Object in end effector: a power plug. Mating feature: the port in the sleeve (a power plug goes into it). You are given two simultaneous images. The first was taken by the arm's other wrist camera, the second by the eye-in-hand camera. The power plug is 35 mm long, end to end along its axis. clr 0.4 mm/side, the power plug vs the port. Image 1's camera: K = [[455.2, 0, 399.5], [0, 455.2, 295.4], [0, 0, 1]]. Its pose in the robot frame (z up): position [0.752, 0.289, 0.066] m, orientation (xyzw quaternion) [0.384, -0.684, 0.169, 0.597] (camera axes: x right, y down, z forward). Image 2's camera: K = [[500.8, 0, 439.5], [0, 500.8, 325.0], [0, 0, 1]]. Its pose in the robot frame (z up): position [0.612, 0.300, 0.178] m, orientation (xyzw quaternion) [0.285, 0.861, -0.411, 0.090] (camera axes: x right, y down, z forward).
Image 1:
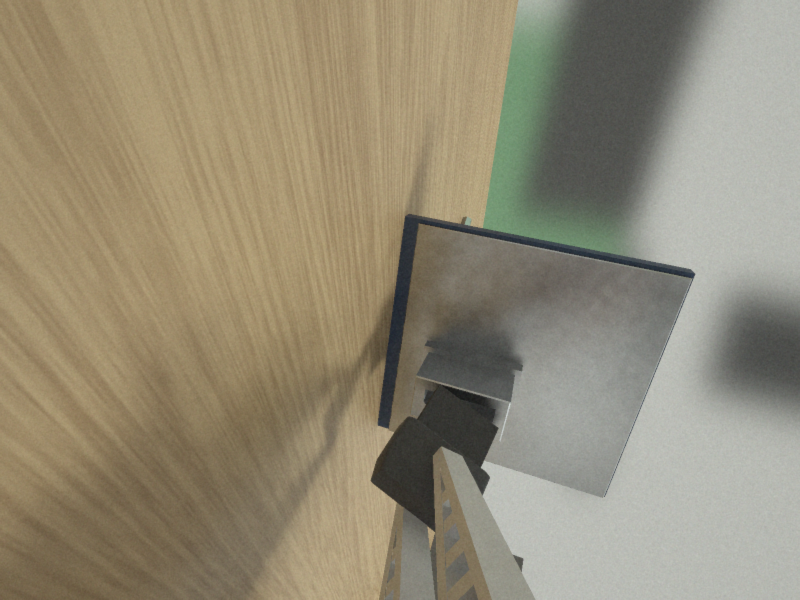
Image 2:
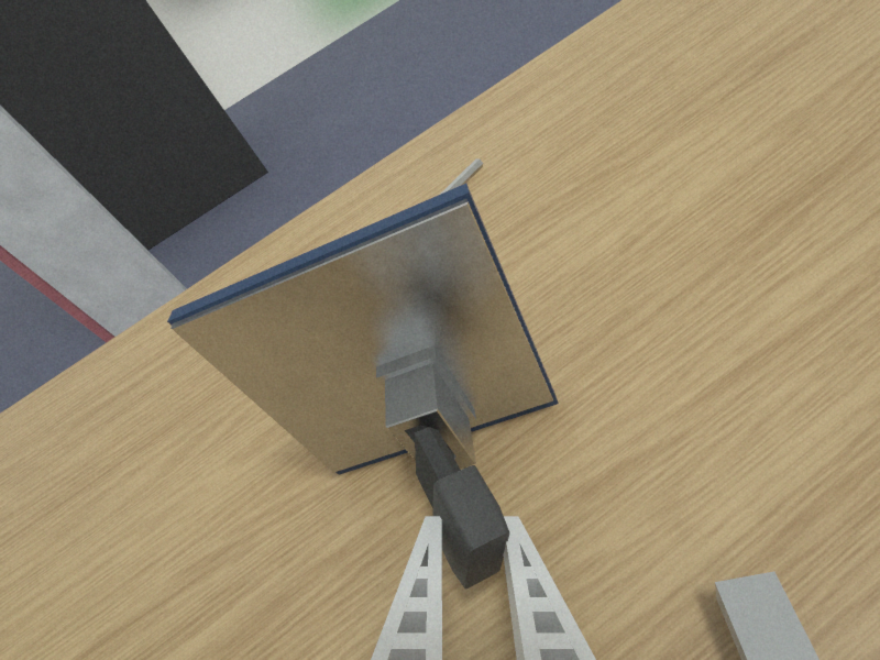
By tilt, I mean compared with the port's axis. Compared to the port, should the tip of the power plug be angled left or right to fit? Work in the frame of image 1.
Left.
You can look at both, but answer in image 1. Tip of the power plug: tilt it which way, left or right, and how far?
9° to the left
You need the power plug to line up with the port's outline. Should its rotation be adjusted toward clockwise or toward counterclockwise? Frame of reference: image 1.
It should be adjusted toward counterclockwise.
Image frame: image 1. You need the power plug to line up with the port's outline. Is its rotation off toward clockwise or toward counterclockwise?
It's off toward clockwise.
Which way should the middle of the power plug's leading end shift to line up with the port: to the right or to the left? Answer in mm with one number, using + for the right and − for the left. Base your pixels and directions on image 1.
-2.1
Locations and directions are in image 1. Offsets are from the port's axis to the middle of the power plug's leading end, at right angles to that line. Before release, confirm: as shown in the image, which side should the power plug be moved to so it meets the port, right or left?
Left
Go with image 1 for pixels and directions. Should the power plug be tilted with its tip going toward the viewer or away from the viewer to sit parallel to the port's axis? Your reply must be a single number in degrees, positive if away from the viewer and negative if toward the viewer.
+19
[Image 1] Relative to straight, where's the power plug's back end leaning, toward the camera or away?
It's leaning away from the camera.
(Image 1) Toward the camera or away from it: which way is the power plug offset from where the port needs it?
Toward
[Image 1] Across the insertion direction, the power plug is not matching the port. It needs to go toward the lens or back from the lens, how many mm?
Back from the lens, 1.7 mm.
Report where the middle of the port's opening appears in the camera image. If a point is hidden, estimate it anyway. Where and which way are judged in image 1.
[457, 409]
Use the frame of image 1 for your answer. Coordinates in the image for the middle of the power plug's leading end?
[464, 410]
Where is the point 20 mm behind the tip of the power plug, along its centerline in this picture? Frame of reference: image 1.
[437, 459]
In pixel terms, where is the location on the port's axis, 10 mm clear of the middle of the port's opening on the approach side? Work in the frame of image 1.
[451, 427]
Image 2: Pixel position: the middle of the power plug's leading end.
[426, 449]
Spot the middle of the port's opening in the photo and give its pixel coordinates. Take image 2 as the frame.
[433, 446]
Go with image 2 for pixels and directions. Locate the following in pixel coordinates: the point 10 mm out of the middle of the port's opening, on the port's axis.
[436, 476]
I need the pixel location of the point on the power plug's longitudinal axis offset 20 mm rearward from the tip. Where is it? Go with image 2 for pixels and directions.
[457, 508]
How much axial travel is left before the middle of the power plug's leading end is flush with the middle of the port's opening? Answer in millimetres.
1.7 mm
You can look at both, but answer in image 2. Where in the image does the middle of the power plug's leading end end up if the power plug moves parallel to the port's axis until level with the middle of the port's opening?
[425, 444]
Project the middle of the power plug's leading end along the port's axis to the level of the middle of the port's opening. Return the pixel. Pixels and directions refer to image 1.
[465, 407]
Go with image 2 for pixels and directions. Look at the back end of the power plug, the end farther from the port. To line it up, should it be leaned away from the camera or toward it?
Toward it
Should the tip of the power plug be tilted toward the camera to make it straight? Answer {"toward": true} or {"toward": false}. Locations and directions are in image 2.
{"toward": false}
